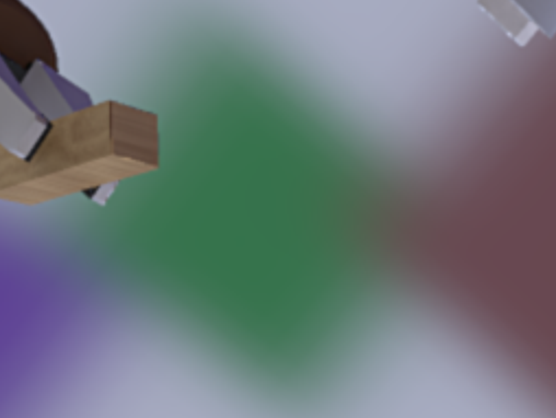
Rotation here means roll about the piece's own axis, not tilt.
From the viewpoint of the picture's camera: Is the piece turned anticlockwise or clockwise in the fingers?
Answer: anticlockwise

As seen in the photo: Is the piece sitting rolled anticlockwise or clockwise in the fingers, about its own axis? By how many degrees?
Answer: 18.3° anticlockwise

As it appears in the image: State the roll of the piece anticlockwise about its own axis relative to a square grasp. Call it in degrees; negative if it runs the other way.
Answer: +18.3

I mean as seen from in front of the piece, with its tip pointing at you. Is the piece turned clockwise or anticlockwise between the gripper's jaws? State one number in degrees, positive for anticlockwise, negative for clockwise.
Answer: +18.3
